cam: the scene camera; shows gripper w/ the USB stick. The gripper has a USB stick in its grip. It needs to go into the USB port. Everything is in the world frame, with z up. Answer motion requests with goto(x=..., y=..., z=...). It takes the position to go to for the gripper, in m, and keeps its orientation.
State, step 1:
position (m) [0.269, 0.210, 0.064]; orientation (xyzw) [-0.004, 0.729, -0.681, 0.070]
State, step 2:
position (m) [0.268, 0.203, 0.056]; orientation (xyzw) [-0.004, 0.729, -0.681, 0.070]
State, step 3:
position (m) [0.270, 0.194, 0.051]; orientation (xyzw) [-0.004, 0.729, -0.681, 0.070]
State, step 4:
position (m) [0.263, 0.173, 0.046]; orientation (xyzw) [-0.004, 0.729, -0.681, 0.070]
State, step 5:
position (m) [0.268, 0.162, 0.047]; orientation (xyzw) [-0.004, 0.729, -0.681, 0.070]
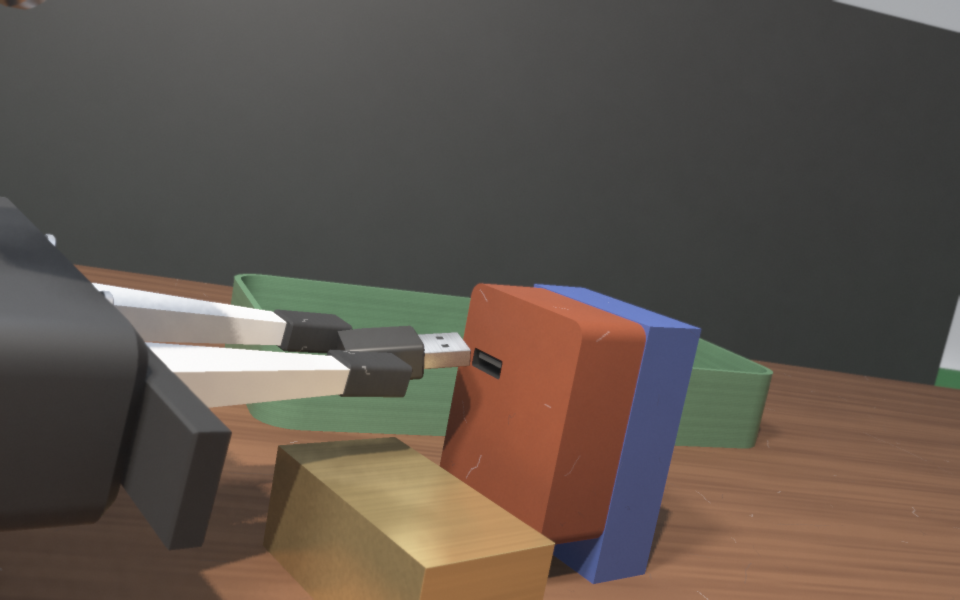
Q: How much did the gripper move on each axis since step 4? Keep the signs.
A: [0.005, -0.011, 0.001]
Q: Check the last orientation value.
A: [-0.004, 0.729, -0.681, 0.070]
